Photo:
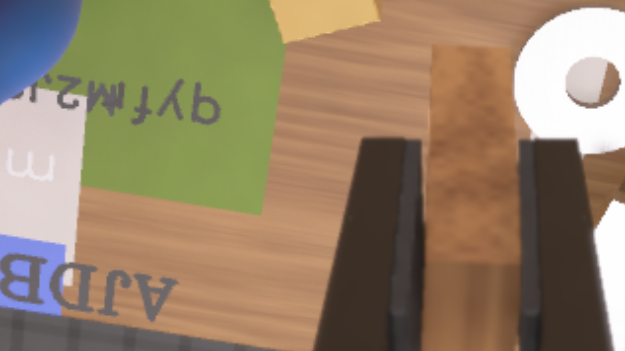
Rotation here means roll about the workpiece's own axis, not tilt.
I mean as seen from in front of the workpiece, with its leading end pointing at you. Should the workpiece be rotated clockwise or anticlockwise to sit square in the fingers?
clockwise
